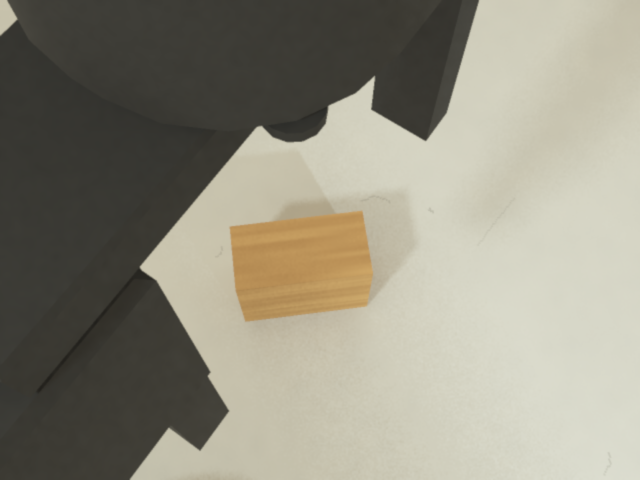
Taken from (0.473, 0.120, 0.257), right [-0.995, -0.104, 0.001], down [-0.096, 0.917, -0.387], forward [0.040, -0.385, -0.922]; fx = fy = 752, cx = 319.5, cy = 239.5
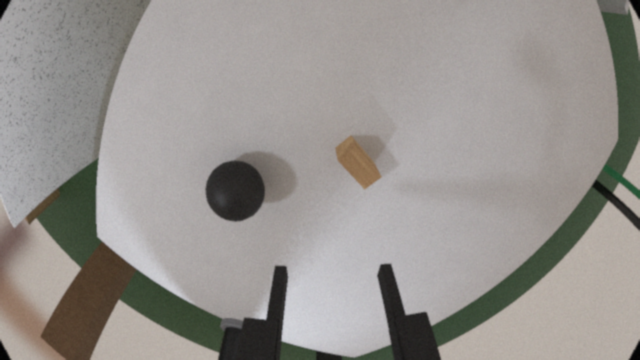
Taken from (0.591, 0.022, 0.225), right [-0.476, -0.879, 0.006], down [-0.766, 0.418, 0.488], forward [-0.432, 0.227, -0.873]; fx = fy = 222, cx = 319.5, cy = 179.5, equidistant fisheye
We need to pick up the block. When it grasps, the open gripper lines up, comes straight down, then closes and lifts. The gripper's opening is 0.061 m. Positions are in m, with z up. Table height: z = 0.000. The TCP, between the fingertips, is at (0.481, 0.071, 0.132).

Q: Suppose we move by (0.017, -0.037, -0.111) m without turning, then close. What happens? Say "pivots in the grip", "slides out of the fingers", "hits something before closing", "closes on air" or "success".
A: success

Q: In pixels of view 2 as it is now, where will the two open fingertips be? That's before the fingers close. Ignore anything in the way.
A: (322, 157) and (381, 157)

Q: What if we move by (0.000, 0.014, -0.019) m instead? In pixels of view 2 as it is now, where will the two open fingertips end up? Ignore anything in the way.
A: (275, 254) and (355, 254)

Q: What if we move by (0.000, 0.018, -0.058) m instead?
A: (278, 223) and (346, 223)

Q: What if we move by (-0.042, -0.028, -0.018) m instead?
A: (348, 269) and (418, 263)

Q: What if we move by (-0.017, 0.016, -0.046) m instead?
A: (288, 243) and (357, 243)
